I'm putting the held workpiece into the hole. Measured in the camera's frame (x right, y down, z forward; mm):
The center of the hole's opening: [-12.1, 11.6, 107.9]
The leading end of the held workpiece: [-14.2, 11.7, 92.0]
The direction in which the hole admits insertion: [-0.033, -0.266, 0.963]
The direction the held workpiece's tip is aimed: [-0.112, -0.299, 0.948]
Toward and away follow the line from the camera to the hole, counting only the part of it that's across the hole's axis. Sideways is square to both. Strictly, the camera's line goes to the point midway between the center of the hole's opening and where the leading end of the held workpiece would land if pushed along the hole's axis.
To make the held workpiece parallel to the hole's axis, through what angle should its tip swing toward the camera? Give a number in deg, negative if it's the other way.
-1
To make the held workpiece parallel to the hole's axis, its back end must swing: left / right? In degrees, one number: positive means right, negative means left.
-5
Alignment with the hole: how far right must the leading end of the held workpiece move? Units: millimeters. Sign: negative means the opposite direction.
3.6
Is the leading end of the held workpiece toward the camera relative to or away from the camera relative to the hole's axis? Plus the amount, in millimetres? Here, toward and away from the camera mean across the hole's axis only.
3.3 mm toward
